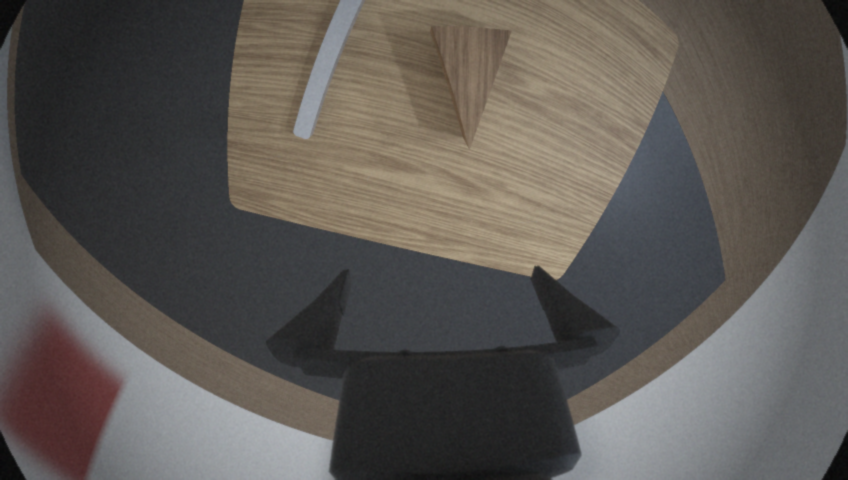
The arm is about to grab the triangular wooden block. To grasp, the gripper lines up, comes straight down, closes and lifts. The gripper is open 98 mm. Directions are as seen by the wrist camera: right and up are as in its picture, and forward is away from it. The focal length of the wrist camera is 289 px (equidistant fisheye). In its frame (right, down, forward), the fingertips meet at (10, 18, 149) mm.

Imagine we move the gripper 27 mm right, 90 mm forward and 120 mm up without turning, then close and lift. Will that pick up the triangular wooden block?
Yes.

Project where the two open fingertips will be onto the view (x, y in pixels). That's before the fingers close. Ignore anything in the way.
(410, 124) and (518, 127)

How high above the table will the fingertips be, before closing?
25 mm
